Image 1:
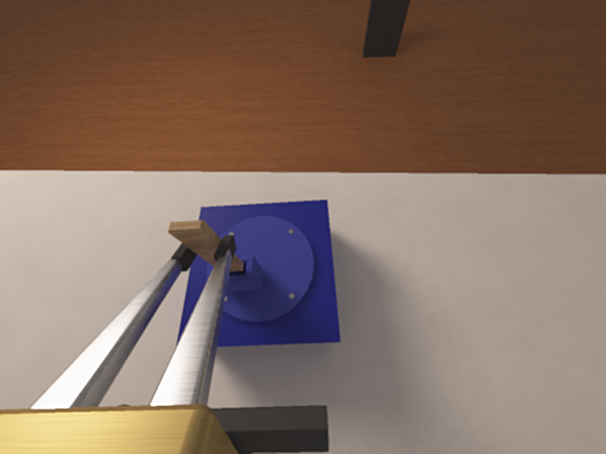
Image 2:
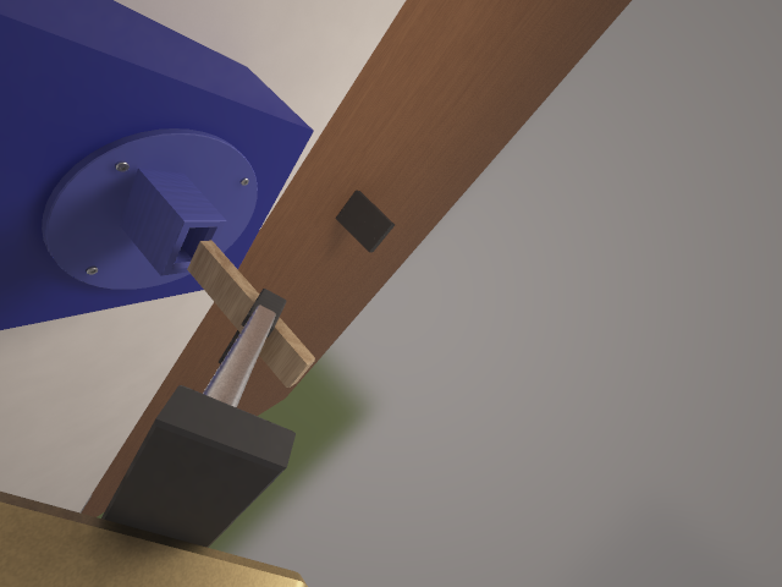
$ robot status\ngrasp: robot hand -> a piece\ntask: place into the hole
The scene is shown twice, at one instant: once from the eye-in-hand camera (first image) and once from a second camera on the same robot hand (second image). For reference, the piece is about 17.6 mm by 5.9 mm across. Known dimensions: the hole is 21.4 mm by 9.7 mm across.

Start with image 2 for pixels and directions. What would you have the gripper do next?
It's lined up and straight, so guide it straight in.
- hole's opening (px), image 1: (232, 269)
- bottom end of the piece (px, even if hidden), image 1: (232, 267)
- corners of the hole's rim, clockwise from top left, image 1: (219, 263), (245, 262), (245, 274), (218, 275)
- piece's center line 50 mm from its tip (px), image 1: (205, 243)
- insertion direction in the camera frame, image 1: [0.06, 0.44, 0.90]
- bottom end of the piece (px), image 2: (198, 253)
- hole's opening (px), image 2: (194, 248)
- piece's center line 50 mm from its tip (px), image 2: (265, 332)
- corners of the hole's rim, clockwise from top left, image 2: (192, 230), (212, 230), (196, 263), (176, 266)
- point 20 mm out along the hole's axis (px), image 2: (220, 278)
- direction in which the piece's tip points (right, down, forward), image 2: [-0.69, -0.70, 0.18]
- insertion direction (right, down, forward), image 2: [-0.69, -0.70, 0.18]
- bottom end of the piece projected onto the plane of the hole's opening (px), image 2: (194, 249)
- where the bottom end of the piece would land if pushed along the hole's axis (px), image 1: (233, 268)
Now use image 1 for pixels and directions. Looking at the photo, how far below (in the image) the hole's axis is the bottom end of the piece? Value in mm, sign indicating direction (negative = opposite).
-0.5
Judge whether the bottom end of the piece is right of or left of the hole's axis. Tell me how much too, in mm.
right, 0.9 mm
